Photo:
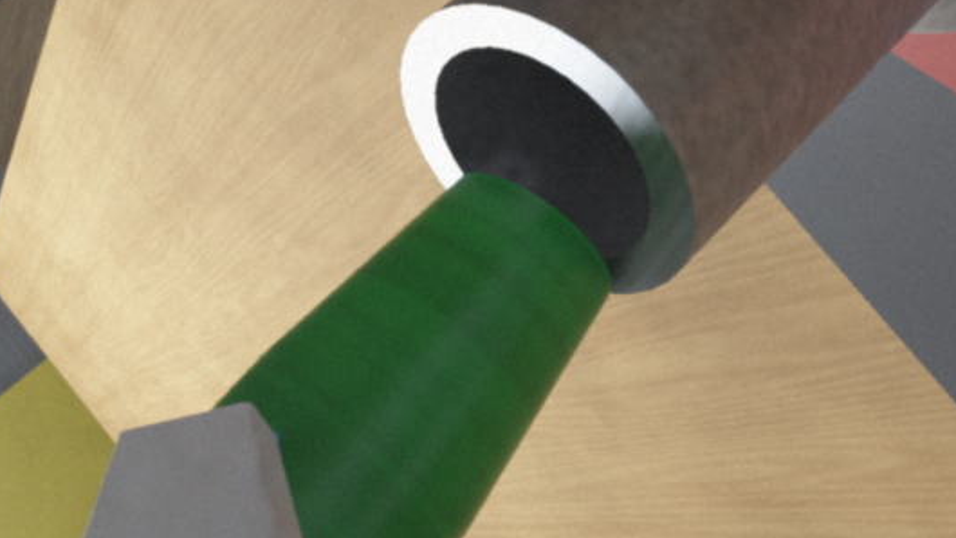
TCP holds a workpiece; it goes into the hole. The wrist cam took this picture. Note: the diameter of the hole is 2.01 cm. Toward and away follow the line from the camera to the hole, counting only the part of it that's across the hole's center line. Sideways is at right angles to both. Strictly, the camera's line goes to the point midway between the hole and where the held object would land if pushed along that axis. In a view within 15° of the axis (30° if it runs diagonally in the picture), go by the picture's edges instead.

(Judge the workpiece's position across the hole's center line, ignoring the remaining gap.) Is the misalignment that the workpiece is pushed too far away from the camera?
Yes
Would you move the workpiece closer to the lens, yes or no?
Yes
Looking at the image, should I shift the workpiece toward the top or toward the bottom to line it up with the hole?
Shift it toward the top of the image.
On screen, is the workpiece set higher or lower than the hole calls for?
lower
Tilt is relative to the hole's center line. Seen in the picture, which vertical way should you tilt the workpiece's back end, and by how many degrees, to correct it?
Up, 6.2°
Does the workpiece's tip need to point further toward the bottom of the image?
Yes
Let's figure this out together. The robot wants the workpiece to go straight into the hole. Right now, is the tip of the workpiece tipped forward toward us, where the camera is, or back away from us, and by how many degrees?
Forward toward us, 8.0 degrees.
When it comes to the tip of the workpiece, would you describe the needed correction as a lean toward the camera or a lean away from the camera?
Away
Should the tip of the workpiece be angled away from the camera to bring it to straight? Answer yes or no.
yes
